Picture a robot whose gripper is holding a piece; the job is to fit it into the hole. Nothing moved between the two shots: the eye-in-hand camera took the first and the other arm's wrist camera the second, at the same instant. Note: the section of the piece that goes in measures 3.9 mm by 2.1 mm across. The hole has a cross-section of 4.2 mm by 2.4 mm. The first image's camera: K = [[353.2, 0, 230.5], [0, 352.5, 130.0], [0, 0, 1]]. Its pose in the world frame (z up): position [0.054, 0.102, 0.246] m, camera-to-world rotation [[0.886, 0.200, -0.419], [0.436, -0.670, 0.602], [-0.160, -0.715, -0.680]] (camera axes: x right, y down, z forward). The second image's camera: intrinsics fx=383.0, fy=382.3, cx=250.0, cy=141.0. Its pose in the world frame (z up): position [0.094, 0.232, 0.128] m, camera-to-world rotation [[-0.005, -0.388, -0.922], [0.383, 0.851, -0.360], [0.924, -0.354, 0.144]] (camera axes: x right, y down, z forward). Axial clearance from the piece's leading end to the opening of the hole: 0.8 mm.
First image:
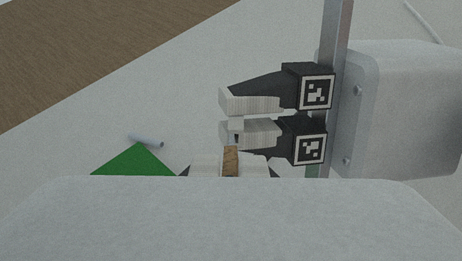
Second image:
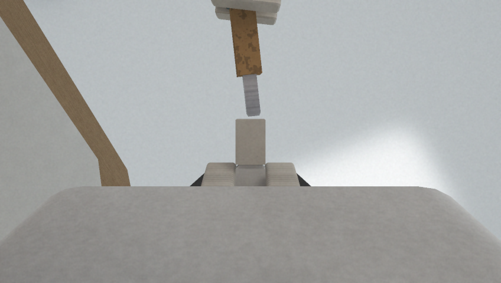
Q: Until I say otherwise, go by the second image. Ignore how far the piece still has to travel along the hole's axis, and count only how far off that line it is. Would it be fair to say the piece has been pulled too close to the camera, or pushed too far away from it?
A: pushed

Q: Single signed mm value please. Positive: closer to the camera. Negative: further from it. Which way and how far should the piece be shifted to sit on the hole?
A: 1.3

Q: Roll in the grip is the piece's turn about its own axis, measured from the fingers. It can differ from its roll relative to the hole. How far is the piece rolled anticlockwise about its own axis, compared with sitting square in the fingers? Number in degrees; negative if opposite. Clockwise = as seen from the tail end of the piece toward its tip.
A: 7

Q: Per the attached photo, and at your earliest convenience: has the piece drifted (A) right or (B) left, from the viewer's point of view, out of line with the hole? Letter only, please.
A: A

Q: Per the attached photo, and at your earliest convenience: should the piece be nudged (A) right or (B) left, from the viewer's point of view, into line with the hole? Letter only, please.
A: B

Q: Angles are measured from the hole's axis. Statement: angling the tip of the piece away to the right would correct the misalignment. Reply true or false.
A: false

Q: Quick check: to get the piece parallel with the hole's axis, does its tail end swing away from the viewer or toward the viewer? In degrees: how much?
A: 0°
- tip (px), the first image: [232, 137]
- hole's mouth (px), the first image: [235, 138]
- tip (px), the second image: [253, 116]
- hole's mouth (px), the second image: [250, 118]
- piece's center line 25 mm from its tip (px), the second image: [244, 28]
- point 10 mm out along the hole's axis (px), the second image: [250, 83]
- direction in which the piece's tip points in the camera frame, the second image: [0.11, 0.99, 0.06]
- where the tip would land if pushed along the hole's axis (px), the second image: [253, 118]
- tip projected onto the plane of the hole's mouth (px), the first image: [232, 136]
